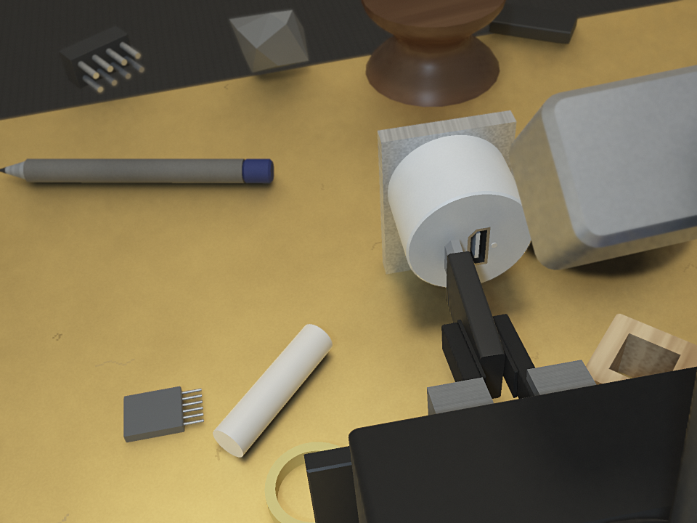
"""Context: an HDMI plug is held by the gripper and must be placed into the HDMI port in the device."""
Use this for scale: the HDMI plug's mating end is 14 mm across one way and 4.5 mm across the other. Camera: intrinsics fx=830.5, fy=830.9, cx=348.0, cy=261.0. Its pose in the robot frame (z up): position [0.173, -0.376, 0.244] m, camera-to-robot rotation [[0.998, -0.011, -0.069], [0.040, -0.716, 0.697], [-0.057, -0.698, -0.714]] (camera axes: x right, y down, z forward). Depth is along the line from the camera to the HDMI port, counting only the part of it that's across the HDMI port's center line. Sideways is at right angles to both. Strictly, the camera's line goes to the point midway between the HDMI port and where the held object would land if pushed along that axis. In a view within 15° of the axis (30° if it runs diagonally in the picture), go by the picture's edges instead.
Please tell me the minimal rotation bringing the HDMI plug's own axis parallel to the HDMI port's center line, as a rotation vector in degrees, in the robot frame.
[1, 0, 2]
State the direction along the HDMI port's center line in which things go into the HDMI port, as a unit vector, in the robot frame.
[-0.21, 0.98, 0.00]
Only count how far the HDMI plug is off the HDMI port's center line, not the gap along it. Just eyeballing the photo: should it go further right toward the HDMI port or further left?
It should go further right.
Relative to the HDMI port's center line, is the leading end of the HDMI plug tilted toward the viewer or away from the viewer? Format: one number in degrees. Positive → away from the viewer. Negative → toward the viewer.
2.1
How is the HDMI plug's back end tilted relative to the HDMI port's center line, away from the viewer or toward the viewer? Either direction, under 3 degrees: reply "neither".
neither
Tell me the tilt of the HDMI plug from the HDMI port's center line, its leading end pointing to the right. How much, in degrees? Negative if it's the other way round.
1.7
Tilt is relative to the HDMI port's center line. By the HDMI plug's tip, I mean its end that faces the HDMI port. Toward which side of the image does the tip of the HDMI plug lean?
Right
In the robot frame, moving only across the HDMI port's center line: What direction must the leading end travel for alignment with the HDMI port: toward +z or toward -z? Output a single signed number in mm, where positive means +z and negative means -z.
-0.4
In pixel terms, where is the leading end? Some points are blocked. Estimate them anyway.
[451, 255]
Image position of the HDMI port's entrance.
[477, 247]
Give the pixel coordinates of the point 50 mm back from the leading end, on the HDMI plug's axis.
[490, 376]
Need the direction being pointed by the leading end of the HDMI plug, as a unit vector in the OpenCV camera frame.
[-0.13, -0.68, 0.72]
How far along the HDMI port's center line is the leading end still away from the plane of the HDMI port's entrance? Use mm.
2.0 mm
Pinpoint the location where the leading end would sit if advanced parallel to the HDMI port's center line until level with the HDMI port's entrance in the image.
[449, 251]
